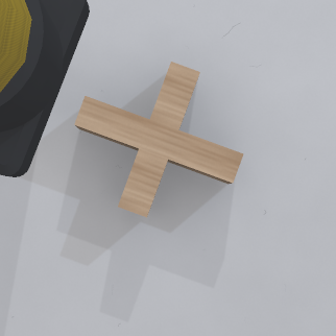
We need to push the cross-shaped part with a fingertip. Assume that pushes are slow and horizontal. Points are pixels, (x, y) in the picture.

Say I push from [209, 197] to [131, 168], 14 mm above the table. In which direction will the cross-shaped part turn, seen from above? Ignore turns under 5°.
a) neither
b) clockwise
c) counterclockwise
b
